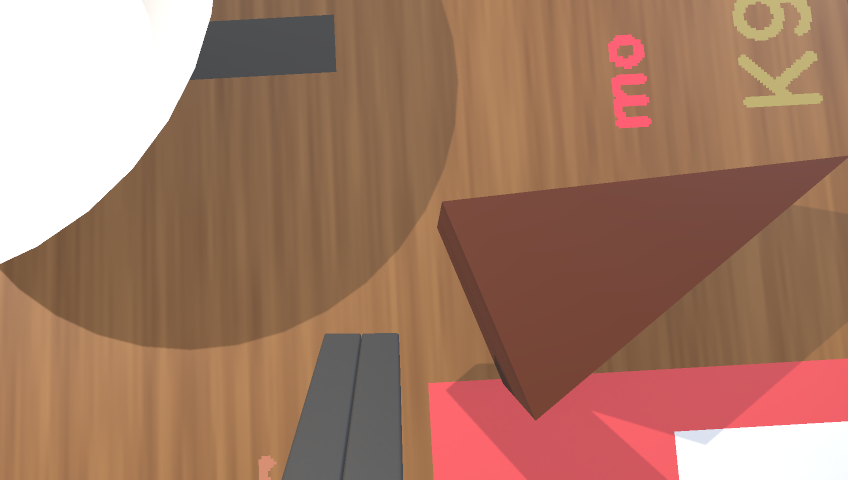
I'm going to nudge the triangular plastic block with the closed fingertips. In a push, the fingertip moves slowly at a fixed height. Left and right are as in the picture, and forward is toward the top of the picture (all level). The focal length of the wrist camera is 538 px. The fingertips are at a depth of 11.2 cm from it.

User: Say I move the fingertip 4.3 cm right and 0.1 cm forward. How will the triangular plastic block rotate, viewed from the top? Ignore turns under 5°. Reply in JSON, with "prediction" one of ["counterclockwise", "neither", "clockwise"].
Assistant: {"prediction": "counterclockwise"}
